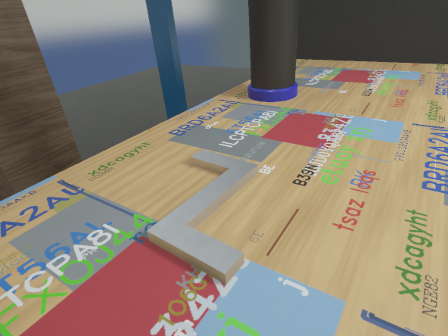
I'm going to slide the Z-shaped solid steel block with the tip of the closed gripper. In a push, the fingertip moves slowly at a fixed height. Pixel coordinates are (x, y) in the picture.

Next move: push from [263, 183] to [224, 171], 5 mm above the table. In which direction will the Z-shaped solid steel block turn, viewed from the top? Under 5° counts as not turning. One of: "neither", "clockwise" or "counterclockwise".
counterclockwise
